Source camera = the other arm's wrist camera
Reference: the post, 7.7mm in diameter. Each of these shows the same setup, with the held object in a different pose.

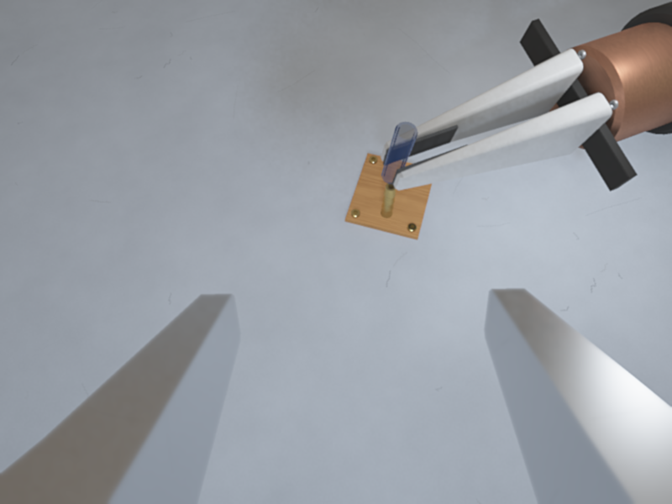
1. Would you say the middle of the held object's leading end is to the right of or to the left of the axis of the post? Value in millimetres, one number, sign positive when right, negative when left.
-1.0
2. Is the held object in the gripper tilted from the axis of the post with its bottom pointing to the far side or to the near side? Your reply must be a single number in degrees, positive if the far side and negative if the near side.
9
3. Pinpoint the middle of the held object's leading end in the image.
(391, 175)
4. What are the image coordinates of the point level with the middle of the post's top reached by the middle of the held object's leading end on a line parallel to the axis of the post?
(389, 184)

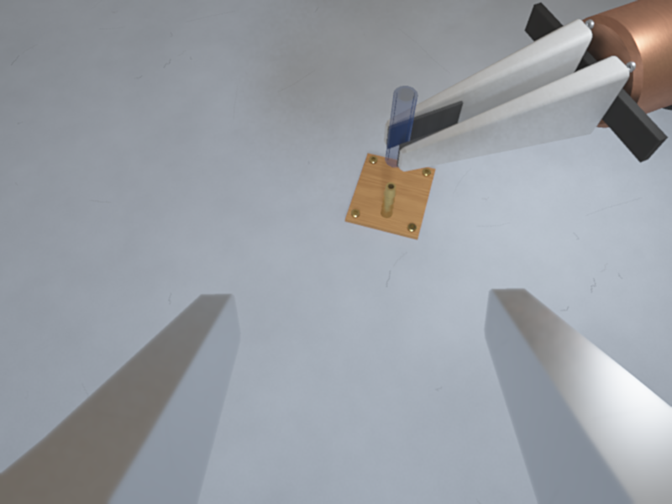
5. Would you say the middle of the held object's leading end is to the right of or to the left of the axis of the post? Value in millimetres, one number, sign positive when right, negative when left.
0.0
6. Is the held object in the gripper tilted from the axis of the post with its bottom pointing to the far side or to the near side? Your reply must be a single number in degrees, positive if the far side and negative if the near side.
0
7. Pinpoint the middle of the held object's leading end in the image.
(395, 159)
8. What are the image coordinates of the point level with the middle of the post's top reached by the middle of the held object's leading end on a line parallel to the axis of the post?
(390, 186)

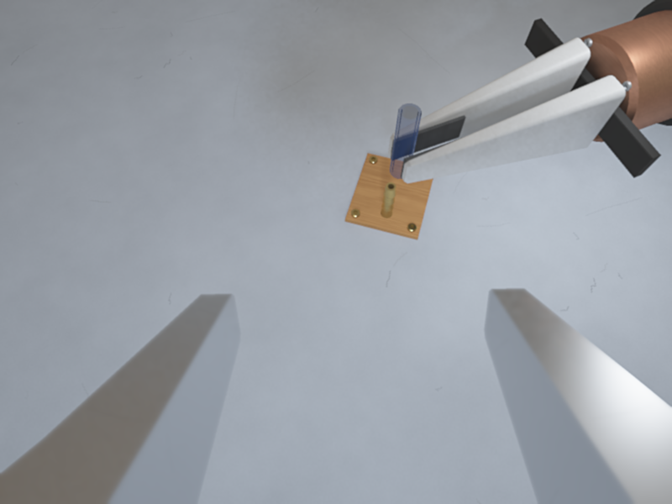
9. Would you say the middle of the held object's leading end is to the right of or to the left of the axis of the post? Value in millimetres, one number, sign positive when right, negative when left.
3.3
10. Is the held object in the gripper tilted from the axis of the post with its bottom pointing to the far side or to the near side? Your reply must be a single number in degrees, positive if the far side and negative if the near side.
2
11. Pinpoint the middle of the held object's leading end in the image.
(399, 171)
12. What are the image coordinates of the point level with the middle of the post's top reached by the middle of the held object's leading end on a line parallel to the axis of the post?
(396, 187)

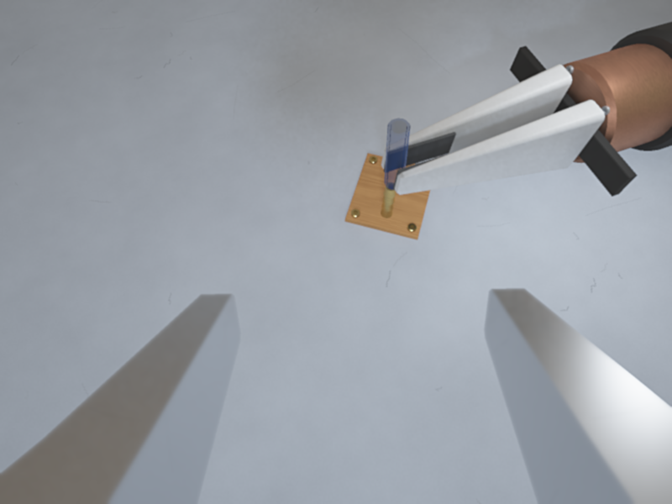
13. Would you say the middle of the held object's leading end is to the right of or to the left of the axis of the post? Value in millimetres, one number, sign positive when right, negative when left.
1.2
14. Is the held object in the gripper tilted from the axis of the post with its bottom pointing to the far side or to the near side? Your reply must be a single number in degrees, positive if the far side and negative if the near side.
2
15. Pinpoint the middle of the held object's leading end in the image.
(393, 182)
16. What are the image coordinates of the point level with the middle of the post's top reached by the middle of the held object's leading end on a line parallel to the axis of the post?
(392, 188)

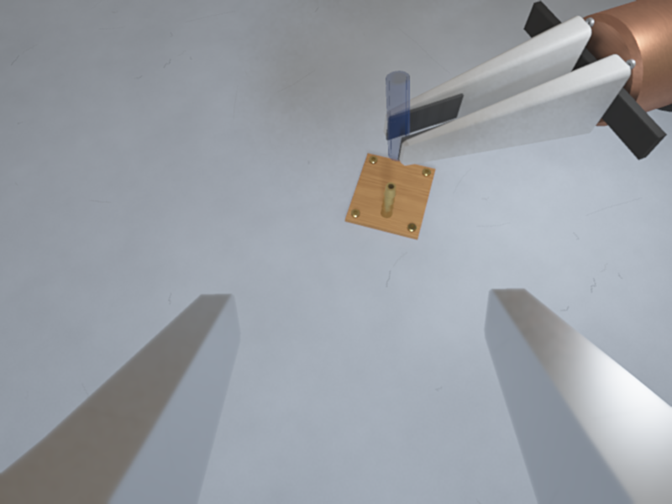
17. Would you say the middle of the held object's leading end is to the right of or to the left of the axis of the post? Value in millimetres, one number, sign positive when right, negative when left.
1.2
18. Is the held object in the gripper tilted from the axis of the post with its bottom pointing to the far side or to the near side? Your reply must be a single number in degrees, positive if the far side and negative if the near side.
-6
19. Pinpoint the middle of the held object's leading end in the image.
(398, 154)
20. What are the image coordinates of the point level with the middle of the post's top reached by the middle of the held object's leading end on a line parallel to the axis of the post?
(393, 185)

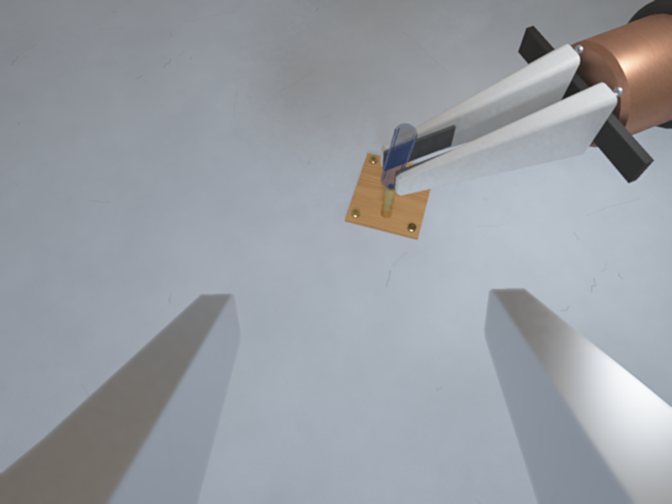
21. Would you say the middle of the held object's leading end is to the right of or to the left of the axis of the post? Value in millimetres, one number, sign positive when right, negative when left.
-1.0
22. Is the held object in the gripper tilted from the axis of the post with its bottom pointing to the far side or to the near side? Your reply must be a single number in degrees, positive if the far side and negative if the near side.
7
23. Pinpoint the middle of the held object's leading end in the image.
(390, 180)
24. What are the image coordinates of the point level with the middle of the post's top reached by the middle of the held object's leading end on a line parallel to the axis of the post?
(388, 190)

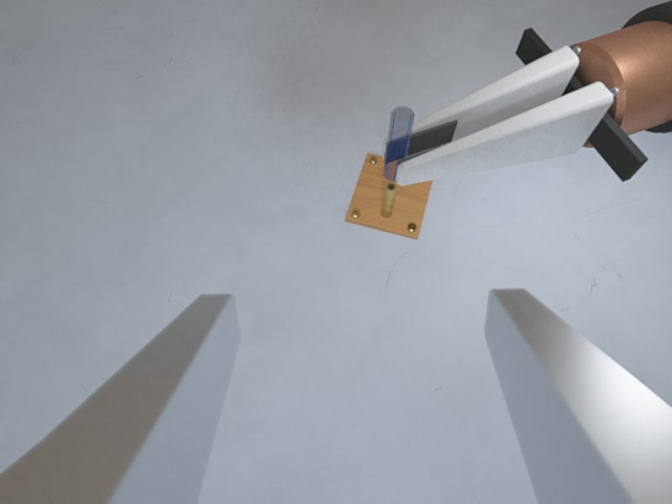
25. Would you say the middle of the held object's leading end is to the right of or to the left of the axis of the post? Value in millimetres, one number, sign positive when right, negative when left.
0.0
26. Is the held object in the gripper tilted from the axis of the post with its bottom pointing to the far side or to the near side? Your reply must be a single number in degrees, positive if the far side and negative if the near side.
0
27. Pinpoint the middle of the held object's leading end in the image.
(393, 174)
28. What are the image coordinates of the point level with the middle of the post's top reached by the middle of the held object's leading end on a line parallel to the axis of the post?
(390, 186)

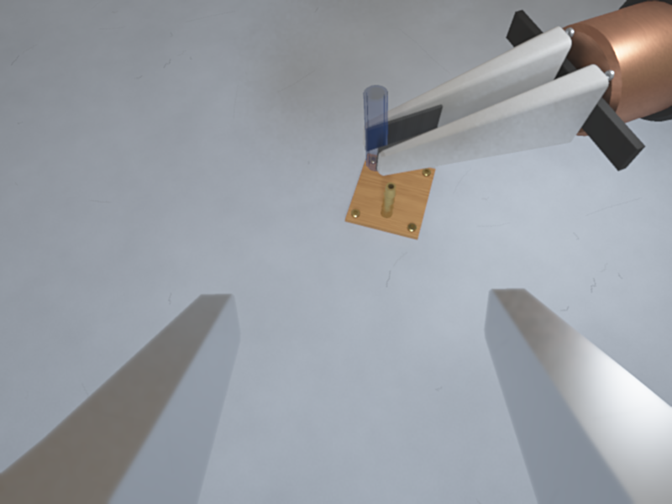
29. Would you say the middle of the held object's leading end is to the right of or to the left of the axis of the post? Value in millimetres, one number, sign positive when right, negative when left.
-9.7
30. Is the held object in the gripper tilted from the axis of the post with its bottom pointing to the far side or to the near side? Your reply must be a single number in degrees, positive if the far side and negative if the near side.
-3
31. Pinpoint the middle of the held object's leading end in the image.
(376, 163)
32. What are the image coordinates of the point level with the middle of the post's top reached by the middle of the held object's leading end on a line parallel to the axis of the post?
(373, 193)
